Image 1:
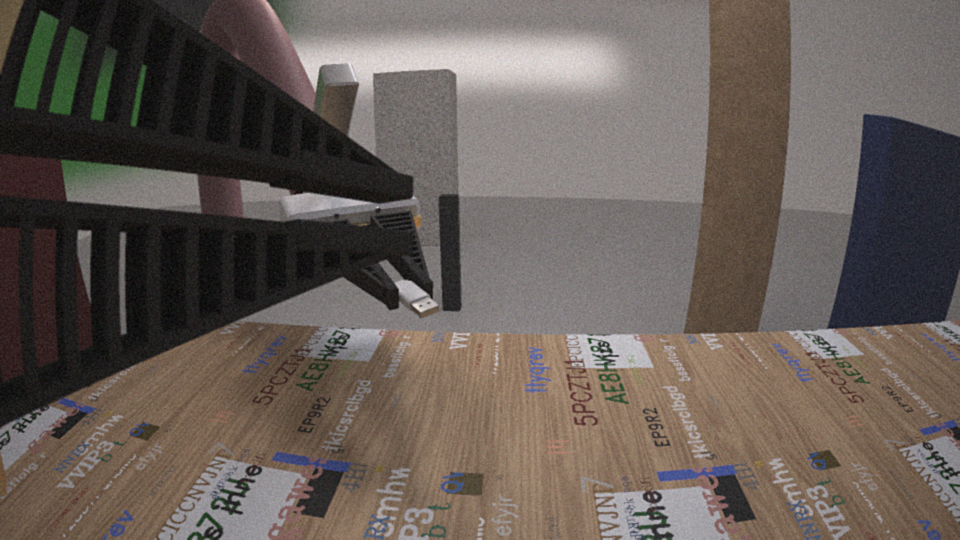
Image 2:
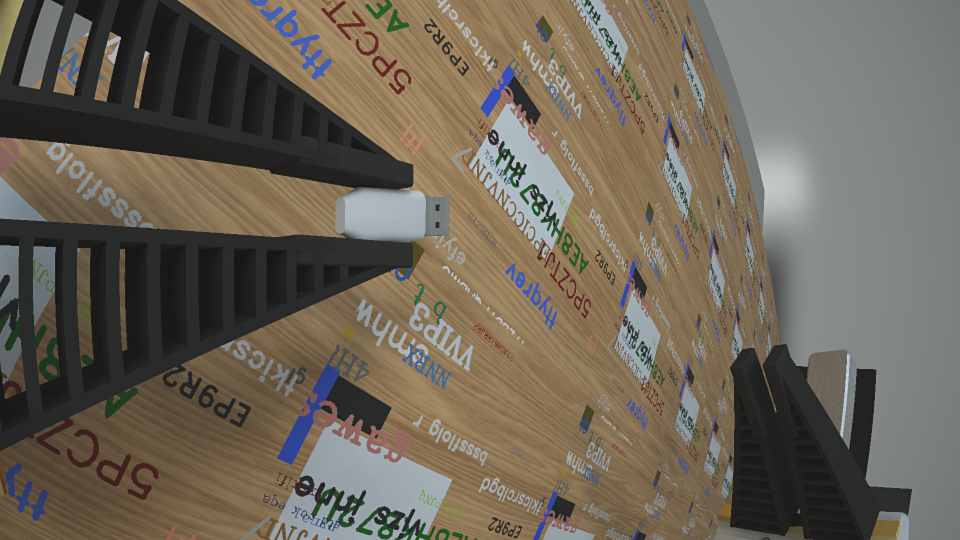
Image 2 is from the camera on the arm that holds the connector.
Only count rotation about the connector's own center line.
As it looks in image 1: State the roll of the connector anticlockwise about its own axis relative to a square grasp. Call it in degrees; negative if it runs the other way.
6
